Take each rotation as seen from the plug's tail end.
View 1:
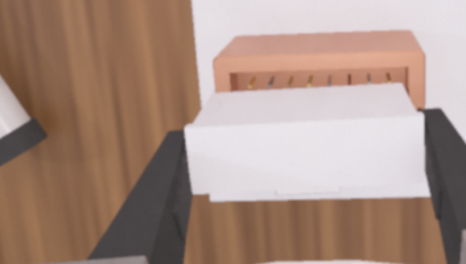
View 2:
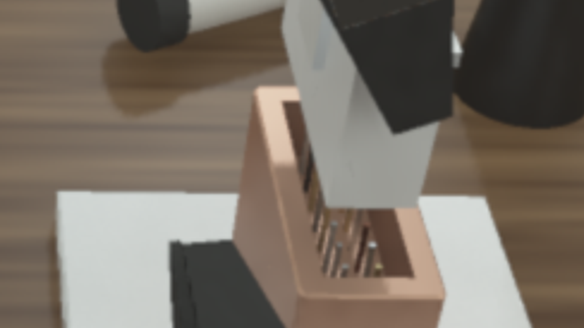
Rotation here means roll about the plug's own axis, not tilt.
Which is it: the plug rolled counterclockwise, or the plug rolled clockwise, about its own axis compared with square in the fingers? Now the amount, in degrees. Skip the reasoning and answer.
Clockwise, 2 deg

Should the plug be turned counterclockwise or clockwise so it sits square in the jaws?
Counterclockwise

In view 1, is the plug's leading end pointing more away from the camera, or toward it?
Away

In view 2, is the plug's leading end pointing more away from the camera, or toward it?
Away
